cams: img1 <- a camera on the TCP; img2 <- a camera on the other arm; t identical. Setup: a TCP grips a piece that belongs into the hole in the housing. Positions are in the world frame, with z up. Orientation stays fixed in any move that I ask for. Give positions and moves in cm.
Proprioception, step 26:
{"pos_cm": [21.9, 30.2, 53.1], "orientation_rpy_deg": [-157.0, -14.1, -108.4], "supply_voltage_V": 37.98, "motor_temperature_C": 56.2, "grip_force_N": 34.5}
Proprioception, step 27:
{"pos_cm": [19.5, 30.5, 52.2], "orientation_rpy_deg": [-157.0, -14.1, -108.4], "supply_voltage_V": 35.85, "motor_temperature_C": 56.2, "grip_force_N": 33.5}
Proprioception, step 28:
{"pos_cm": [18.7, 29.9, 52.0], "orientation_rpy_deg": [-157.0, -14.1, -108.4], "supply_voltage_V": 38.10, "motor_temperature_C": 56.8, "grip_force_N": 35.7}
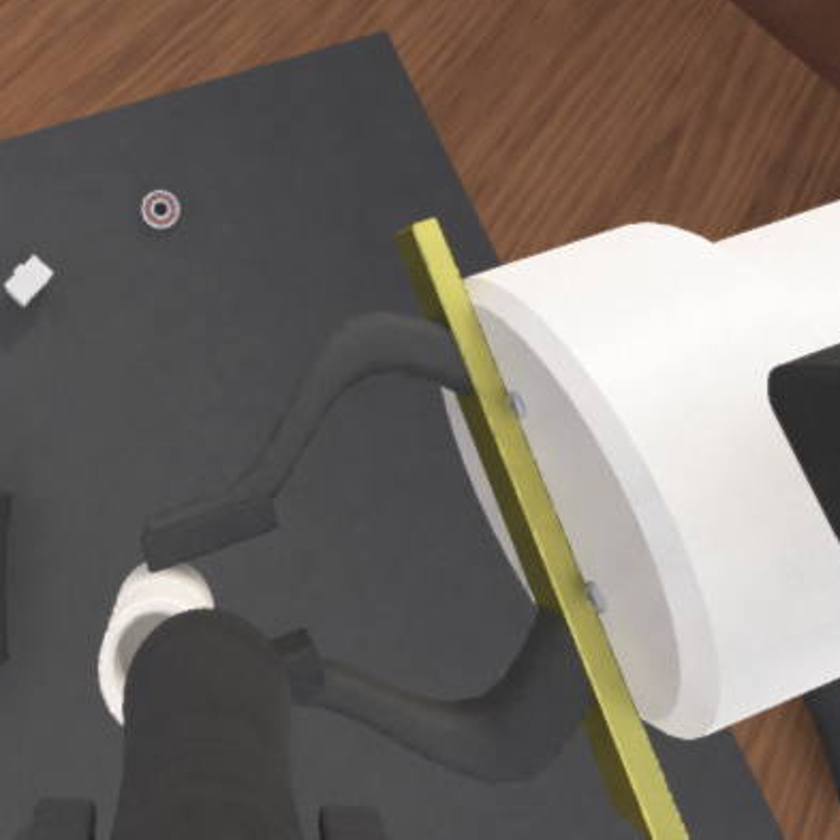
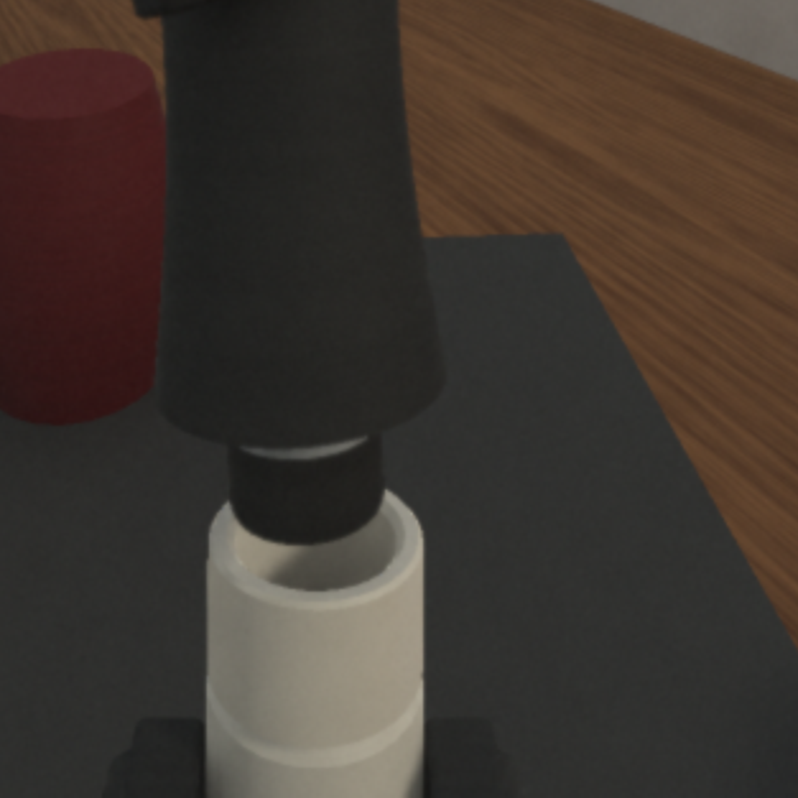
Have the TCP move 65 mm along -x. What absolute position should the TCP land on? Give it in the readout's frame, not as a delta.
[12.2, 29.9, 52.0]
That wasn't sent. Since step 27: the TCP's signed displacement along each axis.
[-0.8, -0.6, -0.2]
